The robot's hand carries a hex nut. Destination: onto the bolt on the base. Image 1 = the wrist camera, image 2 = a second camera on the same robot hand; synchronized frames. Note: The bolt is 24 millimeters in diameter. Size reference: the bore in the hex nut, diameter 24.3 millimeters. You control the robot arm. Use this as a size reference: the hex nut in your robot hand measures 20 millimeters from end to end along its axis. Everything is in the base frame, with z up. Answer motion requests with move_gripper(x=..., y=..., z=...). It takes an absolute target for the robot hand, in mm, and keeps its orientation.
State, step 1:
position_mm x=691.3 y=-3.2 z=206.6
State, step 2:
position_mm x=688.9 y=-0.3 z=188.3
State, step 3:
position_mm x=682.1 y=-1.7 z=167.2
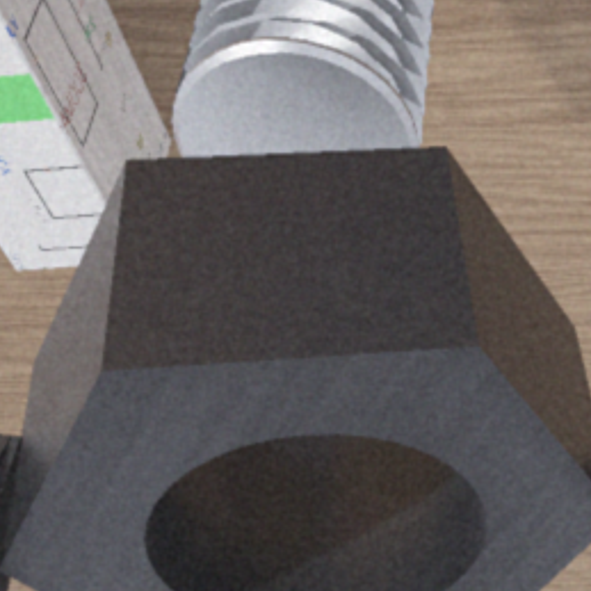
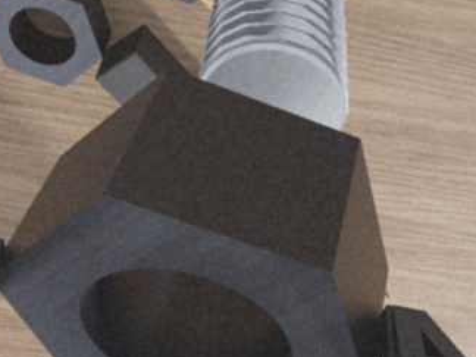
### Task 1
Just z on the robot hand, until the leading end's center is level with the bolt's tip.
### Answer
move_gripper(x=682.1, y=-1.7, z=143.7)
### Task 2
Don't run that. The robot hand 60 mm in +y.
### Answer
move_gripper(x=682.1, y=58.3, z=167.2)
